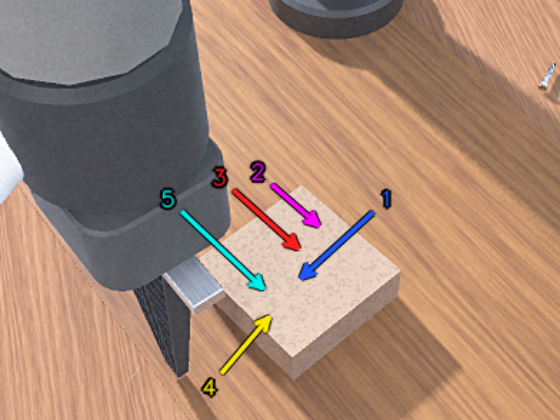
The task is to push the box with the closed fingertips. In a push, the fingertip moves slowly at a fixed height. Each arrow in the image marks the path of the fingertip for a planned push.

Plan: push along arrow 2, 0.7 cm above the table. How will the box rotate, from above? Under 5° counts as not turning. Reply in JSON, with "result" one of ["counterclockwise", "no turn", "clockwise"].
{"result": "clockwise"}
